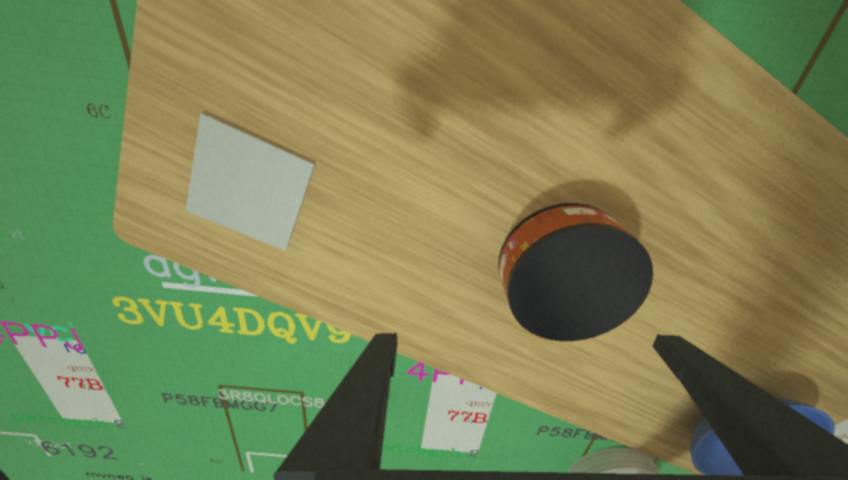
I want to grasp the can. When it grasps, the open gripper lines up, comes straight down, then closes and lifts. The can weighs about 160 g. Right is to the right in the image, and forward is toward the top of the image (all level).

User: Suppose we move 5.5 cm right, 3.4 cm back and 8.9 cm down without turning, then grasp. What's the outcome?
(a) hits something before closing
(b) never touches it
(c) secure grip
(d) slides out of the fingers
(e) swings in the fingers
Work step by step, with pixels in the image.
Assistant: Open fingertips: (497, 277) and (642, 277)
Their height above the table: 2.1 cm
Way in: clear.
The fingers overlap it by 1.4 cm from their tips.
Width at the pads: 8.4 cm
Once gripped, the pads press on it head-on.
Weight: about 160 g
Center of mass: (568, 273), 0.1 cm horizontally from the middle of where it's gripped
The pads can hold that.
Answer: c

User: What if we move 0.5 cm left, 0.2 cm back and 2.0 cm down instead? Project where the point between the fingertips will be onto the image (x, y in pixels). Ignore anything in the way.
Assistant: (500, 306)

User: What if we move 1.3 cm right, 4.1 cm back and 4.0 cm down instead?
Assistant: (520, 341)
